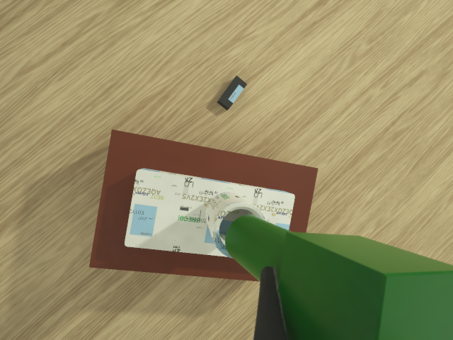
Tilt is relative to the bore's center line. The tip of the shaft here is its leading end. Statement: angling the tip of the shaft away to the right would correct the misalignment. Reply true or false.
true
